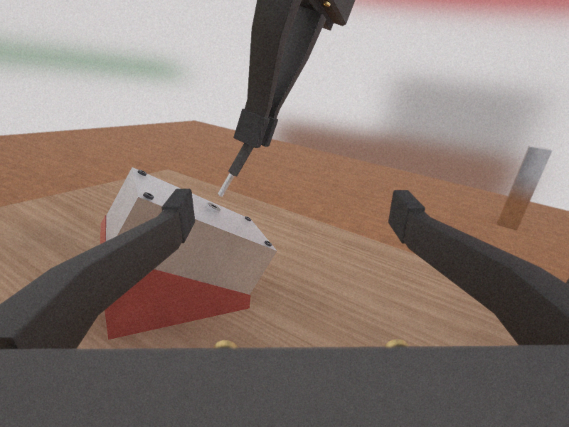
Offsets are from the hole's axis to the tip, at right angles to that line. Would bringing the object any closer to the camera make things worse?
No
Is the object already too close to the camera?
No
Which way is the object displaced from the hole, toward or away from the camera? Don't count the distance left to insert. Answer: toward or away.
away
